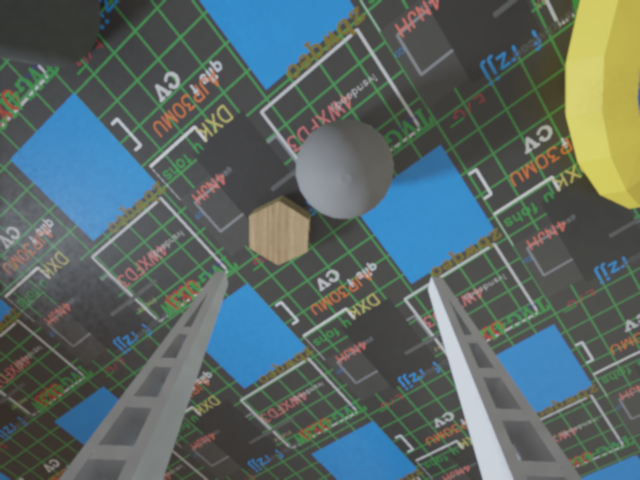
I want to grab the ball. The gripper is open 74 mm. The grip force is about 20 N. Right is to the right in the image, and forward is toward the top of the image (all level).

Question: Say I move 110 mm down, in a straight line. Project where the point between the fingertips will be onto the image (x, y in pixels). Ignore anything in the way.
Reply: [329, 206]

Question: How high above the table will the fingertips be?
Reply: -12 mm

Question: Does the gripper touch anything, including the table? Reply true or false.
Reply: true
